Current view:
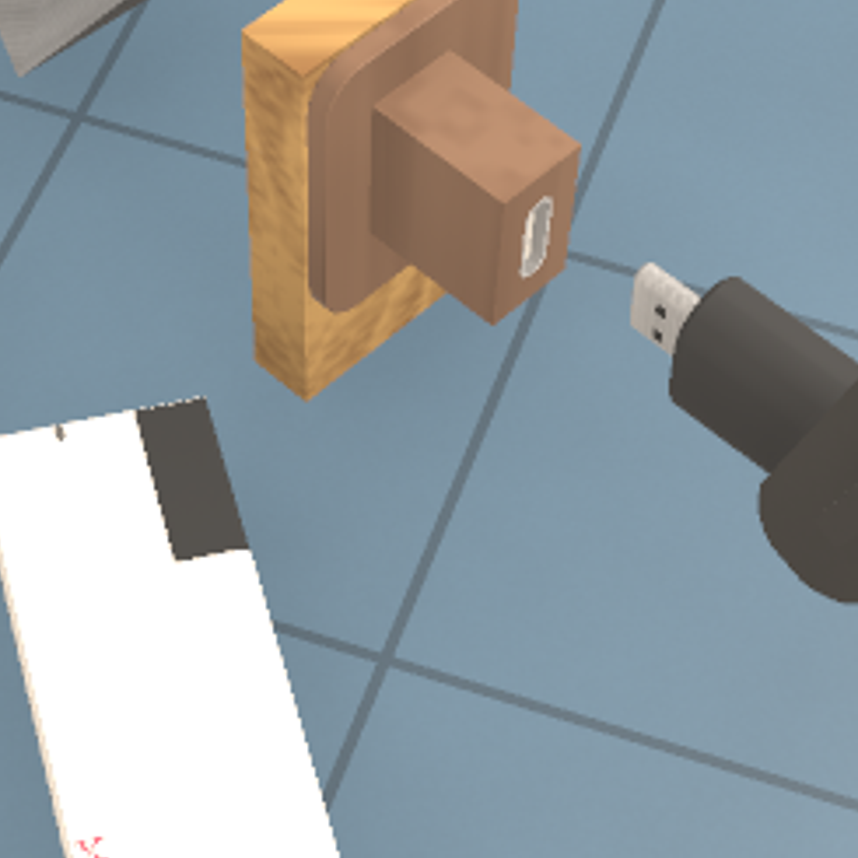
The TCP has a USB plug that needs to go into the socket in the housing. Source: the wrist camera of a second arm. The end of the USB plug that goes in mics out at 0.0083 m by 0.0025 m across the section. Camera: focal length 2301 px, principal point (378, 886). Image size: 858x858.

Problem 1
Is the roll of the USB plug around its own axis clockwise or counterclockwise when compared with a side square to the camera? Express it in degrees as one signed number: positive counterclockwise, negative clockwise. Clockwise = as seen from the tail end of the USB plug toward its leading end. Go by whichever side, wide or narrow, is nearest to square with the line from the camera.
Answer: -30
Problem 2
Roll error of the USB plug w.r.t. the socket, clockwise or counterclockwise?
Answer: Counterclockwise
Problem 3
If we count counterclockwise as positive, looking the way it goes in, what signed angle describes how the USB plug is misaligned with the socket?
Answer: 7°
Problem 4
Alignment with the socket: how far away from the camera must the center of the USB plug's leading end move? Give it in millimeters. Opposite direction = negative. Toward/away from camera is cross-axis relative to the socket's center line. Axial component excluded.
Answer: 0.8
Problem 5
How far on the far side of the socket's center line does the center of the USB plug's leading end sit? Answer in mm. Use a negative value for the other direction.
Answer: -0.8
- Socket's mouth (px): (535, 238)
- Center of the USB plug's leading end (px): (639, 292)
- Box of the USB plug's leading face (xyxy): [627, 260, 650, 324]
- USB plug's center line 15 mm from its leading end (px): (772, 390)
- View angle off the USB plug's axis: 71°
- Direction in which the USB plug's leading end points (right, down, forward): [-0.73, -0.63, 0.26]
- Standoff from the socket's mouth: 11.5 mm
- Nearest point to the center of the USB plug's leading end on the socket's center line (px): (631, 309)
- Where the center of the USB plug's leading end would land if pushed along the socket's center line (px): (542, 221)
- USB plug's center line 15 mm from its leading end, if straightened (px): (769, 389)
